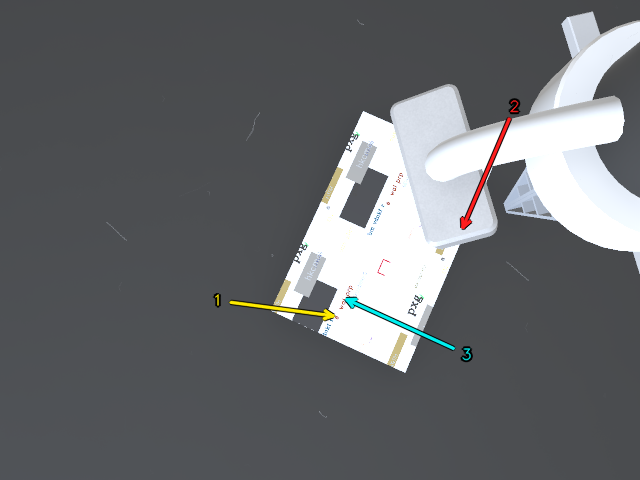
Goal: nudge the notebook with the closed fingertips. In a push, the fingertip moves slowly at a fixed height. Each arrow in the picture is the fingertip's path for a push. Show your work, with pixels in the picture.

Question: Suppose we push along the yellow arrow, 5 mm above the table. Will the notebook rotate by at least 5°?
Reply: Center of mass: [382, 239]
Path: [231, 302] to [332, 315]
Looking along the push, its line passes 49 mm right of the center of mass.
Pushing on the right turns it counterclockwise.
Answer: Yes
